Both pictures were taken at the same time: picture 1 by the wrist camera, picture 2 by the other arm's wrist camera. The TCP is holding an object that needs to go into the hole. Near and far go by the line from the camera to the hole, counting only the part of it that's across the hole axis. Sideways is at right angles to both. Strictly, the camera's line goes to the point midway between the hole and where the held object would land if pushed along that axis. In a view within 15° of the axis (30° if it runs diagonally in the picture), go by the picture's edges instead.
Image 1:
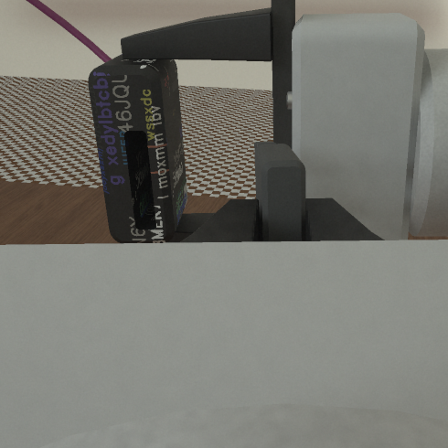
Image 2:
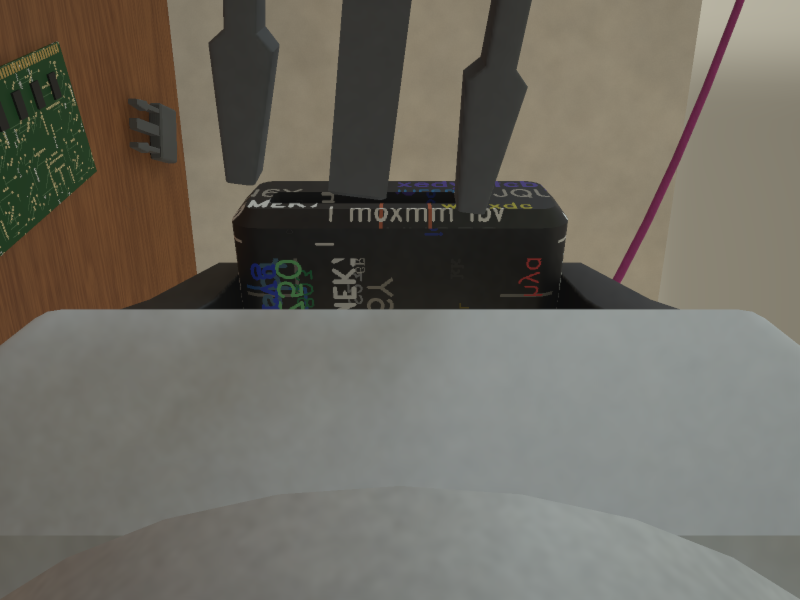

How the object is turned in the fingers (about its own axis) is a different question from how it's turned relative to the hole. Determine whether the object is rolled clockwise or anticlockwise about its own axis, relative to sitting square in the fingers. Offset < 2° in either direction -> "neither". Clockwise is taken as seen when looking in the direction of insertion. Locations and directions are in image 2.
neither

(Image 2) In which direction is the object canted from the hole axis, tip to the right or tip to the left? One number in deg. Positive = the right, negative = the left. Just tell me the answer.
-7

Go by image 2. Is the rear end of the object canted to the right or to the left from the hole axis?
right

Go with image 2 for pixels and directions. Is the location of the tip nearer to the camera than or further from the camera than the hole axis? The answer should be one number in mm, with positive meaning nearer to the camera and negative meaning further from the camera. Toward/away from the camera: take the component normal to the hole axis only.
36.8

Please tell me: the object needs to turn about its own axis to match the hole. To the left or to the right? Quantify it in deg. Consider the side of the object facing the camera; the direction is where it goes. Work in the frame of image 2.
0°

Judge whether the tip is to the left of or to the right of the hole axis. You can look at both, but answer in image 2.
left

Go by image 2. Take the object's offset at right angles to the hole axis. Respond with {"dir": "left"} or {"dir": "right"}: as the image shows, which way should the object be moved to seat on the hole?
{"dir": "right"}

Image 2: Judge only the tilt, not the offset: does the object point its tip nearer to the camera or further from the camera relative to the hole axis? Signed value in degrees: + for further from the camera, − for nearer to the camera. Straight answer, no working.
6

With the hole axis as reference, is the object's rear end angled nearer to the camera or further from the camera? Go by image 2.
nearer
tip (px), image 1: (265, 190)
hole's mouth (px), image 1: (140, 182)
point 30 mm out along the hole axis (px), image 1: (114, 222)
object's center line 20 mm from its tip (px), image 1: (271, 208)
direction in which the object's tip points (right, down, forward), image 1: [-0.09, -0.28, 0.96]
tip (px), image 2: (358, 189)
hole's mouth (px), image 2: (364, 197)
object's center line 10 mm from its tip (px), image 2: (368, 92)
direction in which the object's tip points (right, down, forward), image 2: [-0.13, 0.84, 0.53]
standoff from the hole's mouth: 12.6 mm
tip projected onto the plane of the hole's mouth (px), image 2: (361, 296)
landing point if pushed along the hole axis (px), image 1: (265, 175)

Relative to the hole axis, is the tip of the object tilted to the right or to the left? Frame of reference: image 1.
left

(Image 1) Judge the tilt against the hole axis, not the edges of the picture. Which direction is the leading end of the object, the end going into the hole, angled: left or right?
left
